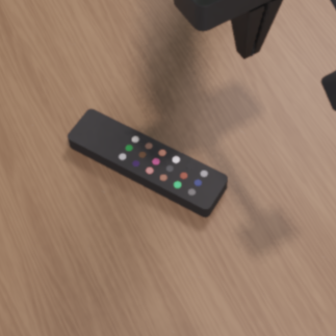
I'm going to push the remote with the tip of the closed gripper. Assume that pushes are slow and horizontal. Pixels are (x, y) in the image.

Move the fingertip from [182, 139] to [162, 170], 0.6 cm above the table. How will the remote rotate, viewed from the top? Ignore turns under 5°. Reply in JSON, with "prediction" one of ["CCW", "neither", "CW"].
{"prediction": "CW"}
